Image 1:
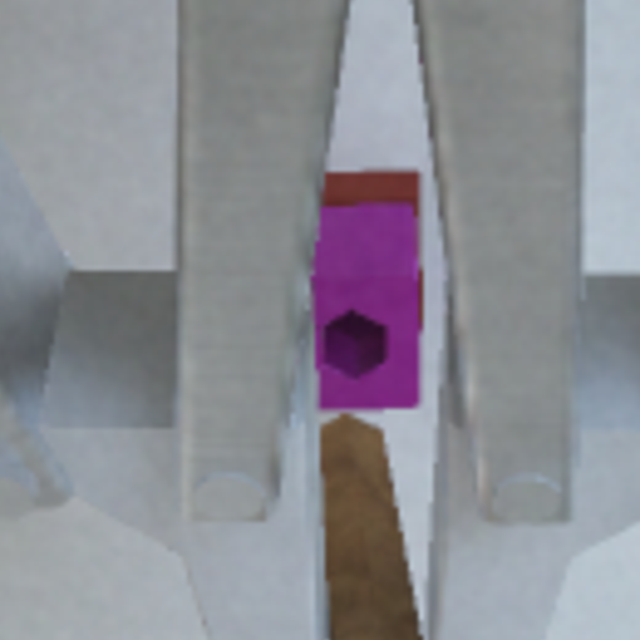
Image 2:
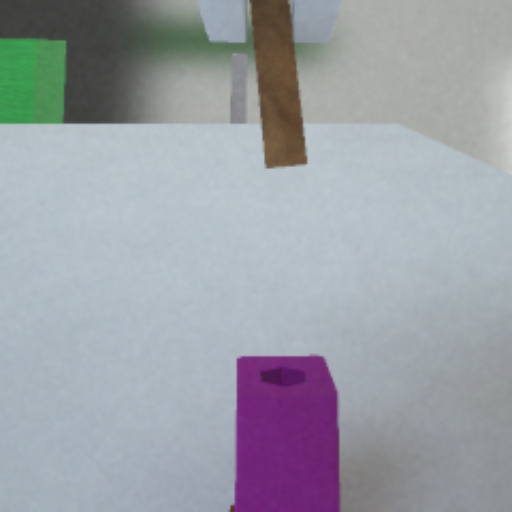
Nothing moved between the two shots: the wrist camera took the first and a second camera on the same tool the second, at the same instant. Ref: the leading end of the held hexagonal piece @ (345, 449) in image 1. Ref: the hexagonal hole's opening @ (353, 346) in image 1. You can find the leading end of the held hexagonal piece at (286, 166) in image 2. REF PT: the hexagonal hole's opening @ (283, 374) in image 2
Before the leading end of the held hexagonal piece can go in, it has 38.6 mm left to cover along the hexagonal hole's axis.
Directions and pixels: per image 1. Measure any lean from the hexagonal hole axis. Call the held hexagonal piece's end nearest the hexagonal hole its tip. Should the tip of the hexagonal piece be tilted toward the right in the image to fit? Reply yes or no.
yes

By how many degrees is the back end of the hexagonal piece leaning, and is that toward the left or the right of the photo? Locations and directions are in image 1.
6°, toward the right.

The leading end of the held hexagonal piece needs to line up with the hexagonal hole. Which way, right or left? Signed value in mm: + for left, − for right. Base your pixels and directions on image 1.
-0.6

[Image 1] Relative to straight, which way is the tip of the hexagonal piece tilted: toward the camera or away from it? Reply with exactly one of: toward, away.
toward

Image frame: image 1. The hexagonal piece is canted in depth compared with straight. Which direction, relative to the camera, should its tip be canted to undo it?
Away from the camera

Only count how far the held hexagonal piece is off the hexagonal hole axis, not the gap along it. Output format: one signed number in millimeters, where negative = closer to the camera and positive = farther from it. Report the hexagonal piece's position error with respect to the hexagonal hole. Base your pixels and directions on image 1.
-5.9

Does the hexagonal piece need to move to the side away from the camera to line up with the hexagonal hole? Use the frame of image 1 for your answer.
Yes

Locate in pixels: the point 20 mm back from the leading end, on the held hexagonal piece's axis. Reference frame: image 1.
(362, 560)

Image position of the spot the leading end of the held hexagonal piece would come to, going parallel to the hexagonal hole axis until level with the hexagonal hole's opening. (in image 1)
(351, 305)

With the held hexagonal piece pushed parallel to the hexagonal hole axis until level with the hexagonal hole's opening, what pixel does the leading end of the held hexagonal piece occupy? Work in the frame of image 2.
(286, 387)

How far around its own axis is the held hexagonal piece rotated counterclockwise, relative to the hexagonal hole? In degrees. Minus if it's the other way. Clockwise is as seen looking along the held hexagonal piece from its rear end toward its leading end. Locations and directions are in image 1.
-3

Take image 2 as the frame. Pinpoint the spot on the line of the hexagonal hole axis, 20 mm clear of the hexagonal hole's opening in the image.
(283, 262)

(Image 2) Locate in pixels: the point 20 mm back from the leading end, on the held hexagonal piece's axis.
(275, 65)

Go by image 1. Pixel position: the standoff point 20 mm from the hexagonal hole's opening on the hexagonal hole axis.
(351, 416)

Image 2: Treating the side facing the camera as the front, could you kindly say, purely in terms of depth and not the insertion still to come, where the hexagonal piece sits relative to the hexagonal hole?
In front of it

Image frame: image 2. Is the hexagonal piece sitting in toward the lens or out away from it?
in
